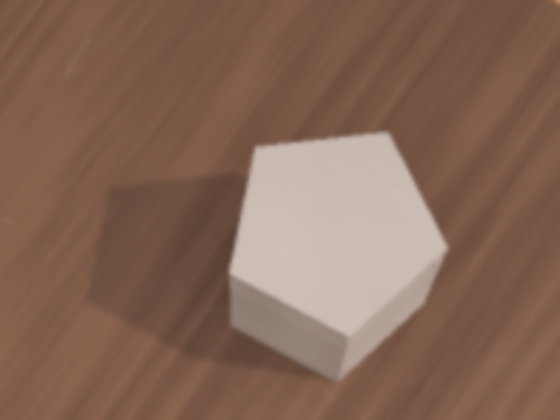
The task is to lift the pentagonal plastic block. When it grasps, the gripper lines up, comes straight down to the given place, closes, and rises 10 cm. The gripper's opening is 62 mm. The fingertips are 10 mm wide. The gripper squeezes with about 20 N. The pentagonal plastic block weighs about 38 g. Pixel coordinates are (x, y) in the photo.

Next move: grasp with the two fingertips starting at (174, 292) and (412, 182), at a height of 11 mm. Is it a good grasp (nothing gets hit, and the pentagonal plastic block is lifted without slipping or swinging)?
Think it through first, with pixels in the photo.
Way in: clear.
The fingers overlap it by 18 mm from their tips.
Width at the pads: 40 mm
Once gripped, the pads press on it about 20° from head-on.
Weight: about 38 g
Center of mass: (328, 257), 10 mm horizontally from the middle of where it's gripped
The pads can hold that.
Answer: Yes
